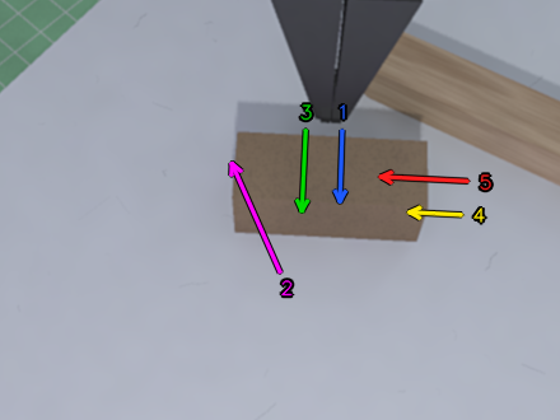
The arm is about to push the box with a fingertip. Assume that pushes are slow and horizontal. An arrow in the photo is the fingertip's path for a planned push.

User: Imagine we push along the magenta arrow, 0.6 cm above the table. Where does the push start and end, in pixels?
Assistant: From (279, 271) to (231, 163)

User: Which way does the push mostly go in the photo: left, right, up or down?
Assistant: up

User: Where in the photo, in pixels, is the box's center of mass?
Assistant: (328, 187)

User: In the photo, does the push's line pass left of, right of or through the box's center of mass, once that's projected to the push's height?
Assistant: Left of it

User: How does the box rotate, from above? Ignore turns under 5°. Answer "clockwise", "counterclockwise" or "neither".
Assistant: clockwise
